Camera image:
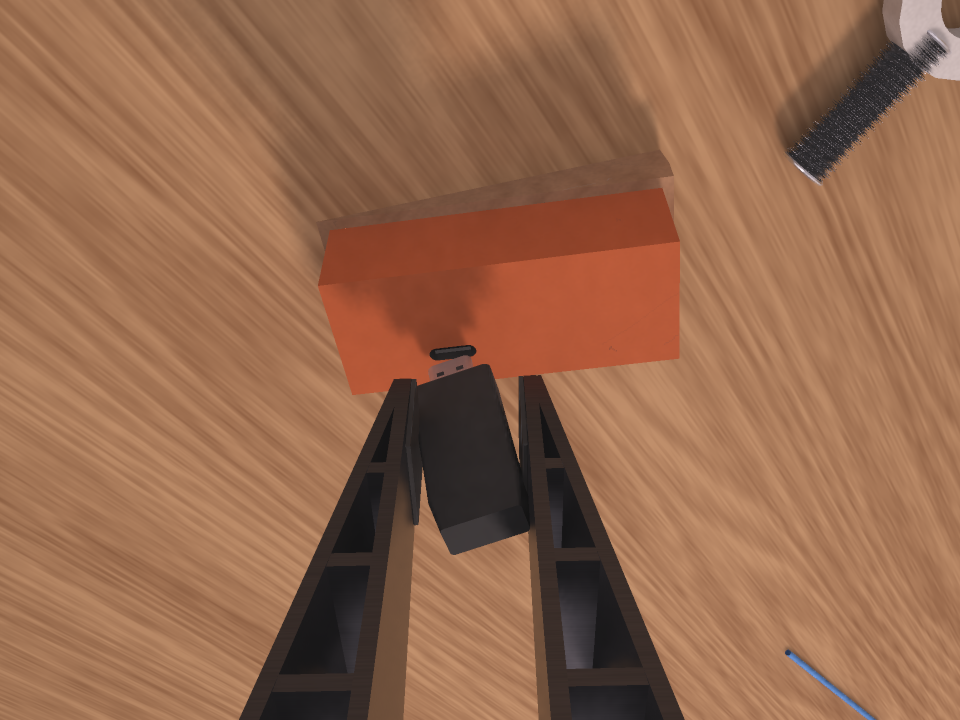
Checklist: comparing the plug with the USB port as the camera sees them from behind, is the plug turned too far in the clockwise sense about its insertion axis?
No
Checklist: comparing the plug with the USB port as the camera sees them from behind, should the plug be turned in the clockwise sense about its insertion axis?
Yes
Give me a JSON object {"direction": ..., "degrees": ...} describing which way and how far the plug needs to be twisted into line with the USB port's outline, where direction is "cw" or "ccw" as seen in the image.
{"direction": "cw", "degrees": 8}
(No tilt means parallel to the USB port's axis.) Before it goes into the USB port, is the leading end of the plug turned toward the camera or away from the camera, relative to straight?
away
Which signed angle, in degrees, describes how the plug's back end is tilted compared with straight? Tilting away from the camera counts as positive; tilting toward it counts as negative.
-4°
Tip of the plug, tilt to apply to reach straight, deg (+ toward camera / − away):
4°
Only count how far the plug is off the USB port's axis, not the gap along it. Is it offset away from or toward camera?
Away
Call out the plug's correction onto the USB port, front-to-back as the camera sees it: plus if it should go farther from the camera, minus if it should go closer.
-1.4 mm
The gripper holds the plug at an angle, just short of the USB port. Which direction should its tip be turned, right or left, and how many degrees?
Right, 8 degrees
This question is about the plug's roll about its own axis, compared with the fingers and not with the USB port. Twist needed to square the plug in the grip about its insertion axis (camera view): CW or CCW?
CW
